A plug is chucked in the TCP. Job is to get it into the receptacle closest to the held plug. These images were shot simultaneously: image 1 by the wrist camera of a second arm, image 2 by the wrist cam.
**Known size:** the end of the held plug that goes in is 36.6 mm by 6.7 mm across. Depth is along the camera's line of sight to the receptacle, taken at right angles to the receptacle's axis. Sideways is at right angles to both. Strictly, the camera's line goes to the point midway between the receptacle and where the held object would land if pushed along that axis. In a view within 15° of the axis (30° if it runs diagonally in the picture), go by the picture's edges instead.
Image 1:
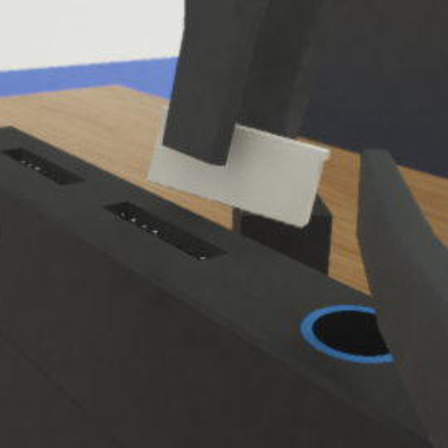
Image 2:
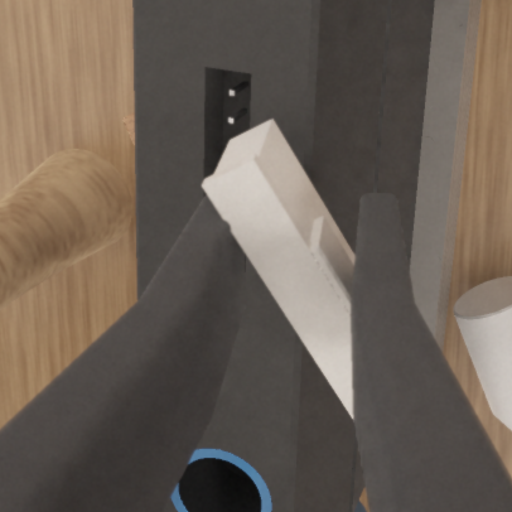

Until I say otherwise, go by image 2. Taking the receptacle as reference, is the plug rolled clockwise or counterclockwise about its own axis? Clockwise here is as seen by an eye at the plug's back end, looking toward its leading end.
counterclockwise

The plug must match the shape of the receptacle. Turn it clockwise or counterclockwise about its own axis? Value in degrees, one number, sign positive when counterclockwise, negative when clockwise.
-32
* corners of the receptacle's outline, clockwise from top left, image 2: (204, 66), (251, 73), (244, 305), (202, 296)
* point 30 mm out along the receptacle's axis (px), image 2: (123, 280)
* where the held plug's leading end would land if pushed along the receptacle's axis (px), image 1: (225, 217)
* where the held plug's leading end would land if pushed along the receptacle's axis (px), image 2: (325, 226)
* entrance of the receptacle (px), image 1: (160, 228)
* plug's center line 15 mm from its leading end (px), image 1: (242, 137)
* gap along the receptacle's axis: 3.6 mm
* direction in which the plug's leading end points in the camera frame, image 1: [-0.24, 0.97, 0.07]

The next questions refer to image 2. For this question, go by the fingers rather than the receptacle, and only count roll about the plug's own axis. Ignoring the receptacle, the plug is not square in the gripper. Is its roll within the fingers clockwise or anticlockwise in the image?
Anticlockwise

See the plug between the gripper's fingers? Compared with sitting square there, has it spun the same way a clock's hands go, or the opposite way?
It has spun the opposite way to a clock's hands, by 27°.
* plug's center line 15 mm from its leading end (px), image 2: (307, 289)
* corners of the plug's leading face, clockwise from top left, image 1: (146, 181), (157, 178), (308, 223), (301, 228)
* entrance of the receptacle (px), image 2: (225, 190)
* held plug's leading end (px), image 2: (317, 236)
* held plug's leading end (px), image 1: (226, 202)

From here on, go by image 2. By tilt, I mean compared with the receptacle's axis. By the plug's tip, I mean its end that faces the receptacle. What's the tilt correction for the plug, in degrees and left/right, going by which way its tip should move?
12° right

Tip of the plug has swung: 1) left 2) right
1

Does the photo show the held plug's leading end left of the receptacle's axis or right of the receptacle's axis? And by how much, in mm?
right, 14.1 mm

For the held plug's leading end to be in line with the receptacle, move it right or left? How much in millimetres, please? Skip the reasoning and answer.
left, 14.1 mm
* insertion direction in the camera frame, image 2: [0.24, -0.32, 0.92]
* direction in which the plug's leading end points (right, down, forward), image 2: [0.00, -0.36, 0.93]

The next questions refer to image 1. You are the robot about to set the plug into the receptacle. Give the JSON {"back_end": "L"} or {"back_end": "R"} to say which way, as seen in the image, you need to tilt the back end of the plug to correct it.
{"back_end": "L"}

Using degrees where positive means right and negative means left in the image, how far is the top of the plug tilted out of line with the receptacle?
12°
